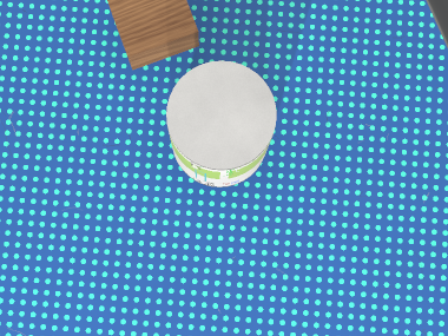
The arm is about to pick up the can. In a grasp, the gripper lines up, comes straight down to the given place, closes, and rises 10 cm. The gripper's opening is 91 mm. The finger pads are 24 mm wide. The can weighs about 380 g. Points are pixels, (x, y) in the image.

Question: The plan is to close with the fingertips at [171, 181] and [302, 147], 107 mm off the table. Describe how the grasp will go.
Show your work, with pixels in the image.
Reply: Way in: clear.
The fingers overlap it by 3 mm from their tips.
They meet a corner or a slope.
That's too steep for friction to hold.
Answer: It slips out as the fingers close.
